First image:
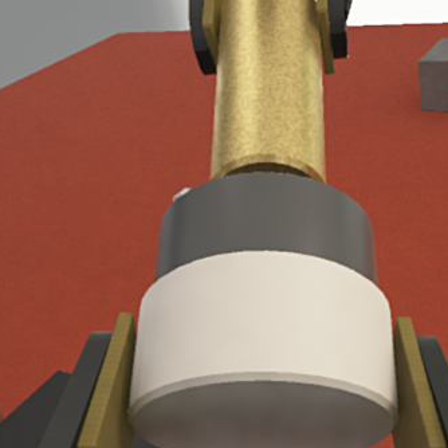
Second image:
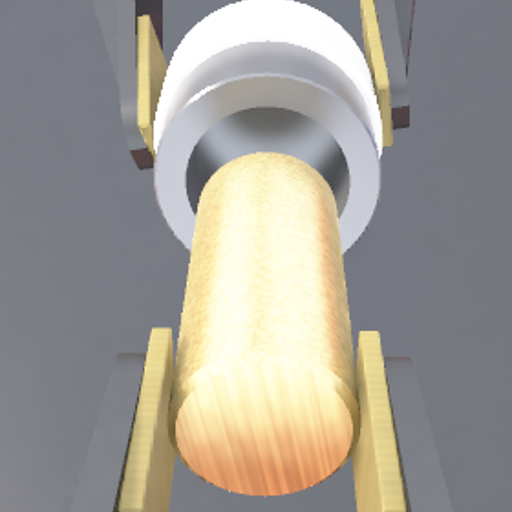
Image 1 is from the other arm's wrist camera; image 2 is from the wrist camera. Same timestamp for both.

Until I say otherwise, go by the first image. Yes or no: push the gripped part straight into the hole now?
Yes. It's lined up and straight, so guide it straight in.
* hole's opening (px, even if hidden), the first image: (267, 241)
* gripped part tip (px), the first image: (267, 198)
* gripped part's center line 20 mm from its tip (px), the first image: (269, 112)
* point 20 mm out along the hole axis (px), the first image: (268, 149)
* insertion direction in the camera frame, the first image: [0.01, 0.88, -0.47]
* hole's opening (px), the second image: (267, 185)
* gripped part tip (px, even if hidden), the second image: (267, 213)
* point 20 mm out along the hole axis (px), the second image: (266, 253)
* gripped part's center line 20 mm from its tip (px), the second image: (266, 289)
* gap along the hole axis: 9.0 mm
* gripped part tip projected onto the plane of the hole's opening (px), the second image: (267, 185)
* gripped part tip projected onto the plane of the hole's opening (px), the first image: (267, 241)
